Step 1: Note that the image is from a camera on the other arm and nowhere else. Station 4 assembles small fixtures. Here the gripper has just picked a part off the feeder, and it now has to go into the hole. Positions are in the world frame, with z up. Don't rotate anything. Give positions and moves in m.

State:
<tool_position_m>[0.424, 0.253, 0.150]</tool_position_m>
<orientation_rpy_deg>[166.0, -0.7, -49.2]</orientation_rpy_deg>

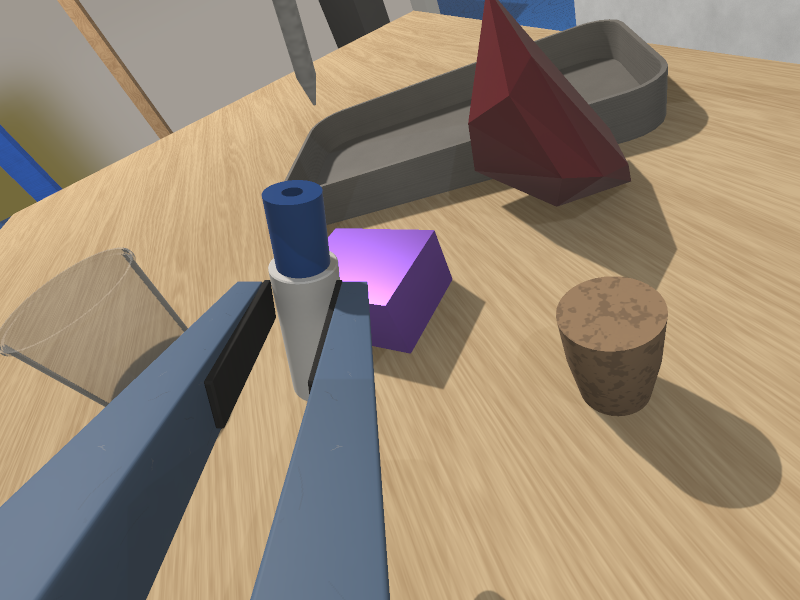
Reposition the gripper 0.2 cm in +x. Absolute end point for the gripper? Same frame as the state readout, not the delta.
[0.426, 0.253, 0.150]
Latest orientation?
[166.0, -0.7, -49.2]
